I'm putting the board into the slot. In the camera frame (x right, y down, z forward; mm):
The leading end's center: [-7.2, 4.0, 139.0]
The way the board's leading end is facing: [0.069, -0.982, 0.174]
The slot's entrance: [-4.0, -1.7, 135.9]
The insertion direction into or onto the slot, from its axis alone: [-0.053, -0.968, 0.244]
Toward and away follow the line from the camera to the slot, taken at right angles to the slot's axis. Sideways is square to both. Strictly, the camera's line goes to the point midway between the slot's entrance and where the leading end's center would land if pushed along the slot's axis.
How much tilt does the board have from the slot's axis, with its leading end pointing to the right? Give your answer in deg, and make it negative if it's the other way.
7
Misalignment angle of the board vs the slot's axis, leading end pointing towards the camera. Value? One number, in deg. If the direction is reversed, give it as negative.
4
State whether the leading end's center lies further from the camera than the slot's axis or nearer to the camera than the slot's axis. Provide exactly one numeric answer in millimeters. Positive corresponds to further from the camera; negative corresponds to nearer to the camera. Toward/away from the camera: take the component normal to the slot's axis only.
4.5
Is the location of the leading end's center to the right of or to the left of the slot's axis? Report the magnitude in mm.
3.3 mm left
